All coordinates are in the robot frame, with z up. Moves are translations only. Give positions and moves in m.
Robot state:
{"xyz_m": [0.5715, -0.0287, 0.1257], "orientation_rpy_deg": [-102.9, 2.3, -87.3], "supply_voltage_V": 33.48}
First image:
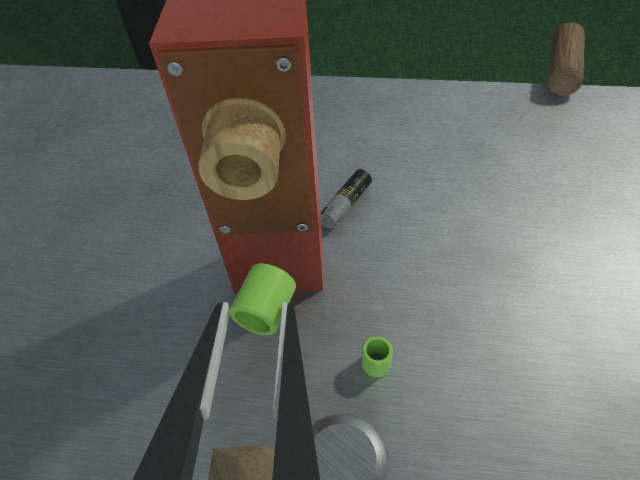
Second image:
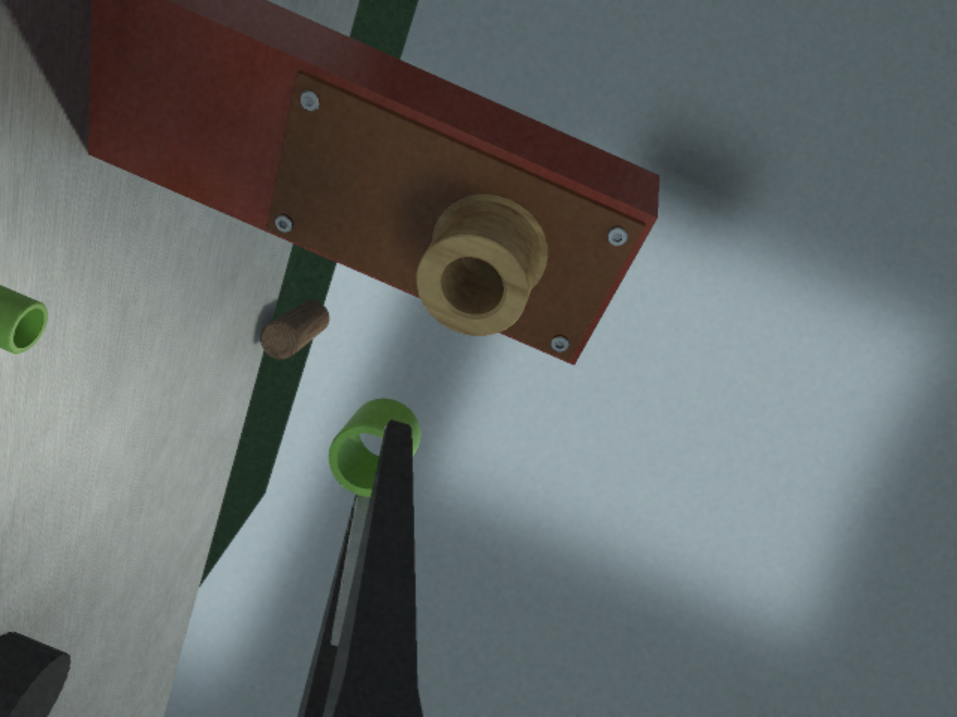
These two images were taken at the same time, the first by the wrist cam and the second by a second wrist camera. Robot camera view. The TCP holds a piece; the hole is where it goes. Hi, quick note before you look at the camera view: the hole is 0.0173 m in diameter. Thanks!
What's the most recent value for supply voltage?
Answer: 33.48 V
